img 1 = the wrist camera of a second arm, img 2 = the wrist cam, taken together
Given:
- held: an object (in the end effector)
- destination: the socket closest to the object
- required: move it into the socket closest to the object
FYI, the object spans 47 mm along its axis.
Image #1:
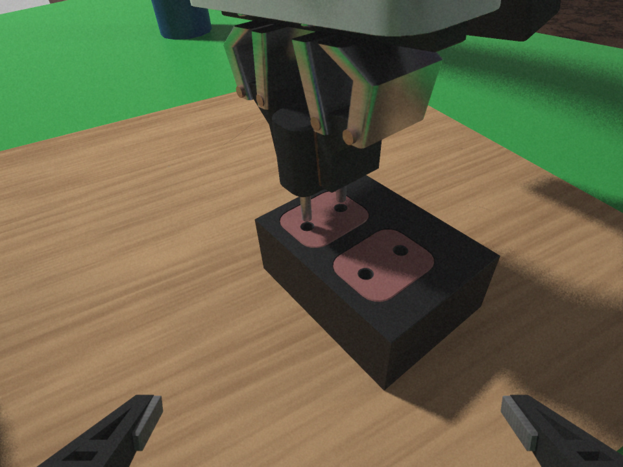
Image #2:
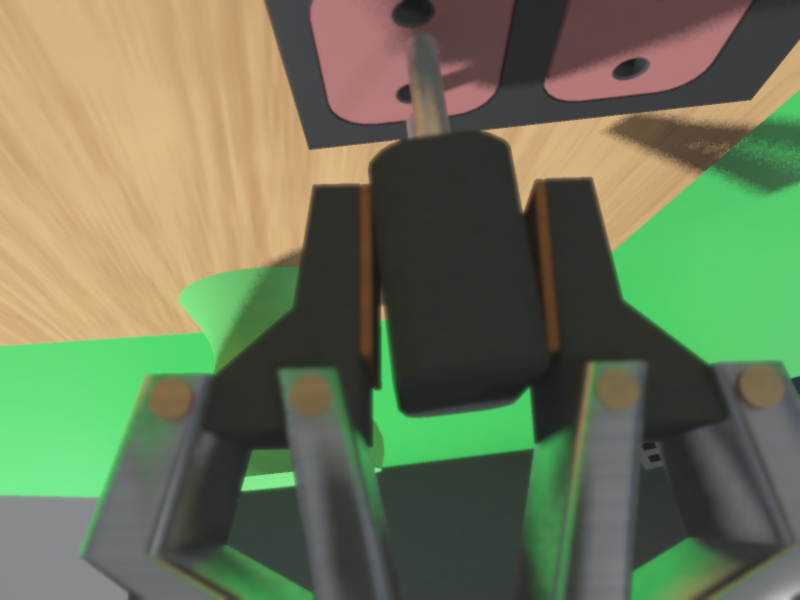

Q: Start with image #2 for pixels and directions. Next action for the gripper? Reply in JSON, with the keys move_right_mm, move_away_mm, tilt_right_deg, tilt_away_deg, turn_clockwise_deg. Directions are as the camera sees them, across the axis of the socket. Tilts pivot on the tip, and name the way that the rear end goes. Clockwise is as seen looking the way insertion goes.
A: {"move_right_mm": -0.3, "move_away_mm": -0.1, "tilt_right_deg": 0, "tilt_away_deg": -1, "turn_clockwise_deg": 0}
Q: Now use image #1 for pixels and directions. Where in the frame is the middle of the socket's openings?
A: (324, 216)
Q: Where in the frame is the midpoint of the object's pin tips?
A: (324, 209)
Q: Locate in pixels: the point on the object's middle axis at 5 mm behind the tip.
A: (324, 200)
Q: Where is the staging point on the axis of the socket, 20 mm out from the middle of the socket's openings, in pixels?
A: (323, 179)
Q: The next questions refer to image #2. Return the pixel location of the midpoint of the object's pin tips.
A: (419, 82)
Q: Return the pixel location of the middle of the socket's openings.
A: (413, 56)
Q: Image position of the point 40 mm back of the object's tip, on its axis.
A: (457, 343)
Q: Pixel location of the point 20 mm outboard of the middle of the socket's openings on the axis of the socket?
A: (430, 176)
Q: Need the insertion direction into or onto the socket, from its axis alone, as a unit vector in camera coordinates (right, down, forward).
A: [-0.11, -0.95, 0.30]
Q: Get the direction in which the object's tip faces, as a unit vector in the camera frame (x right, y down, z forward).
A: [-0.12, -0.95, 0.29]
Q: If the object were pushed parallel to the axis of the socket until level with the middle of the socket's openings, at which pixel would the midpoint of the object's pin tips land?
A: (416, 57)
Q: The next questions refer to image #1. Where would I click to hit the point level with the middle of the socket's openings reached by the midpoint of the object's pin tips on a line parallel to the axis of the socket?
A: (324, 217)
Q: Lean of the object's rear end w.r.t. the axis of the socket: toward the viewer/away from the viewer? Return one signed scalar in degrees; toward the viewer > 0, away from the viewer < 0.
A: +0.6
